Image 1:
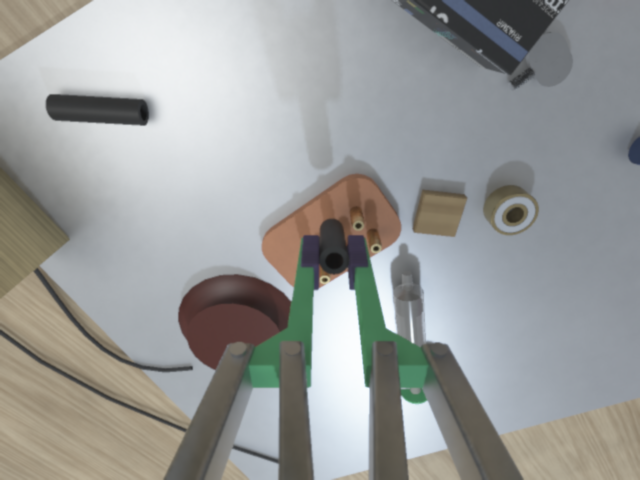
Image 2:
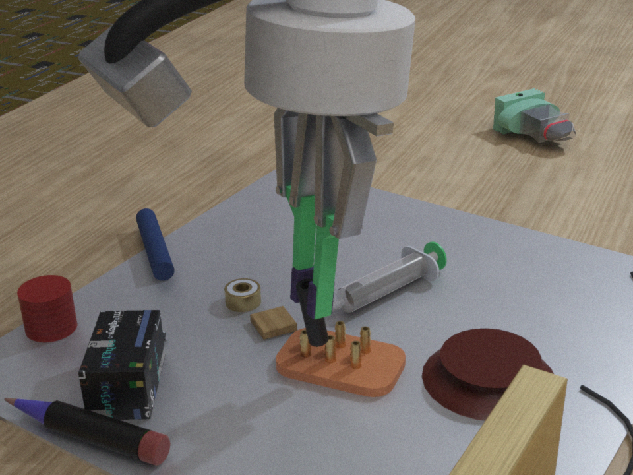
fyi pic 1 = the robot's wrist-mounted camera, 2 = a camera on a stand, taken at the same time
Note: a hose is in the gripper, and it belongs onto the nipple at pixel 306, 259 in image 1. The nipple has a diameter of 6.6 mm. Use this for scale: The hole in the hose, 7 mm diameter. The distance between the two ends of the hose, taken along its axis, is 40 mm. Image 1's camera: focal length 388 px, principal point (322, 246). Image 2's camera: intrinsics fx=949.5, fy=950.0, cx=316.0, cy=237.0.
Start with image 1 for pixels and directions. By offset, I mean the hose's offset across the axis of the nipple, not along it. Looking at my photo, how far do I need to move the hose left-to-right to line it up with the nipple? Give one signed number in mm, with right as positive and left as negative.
-12.0 mm

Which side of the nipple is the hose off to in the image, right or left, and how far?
Right, 12.0 mm

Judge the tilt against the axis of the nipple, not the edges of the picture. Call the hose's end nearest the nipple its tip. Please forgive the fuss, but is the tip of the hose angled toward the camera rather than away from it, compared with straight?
No

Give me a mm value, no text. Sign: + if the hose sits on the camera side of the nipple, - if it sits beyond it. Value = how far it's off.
17.2
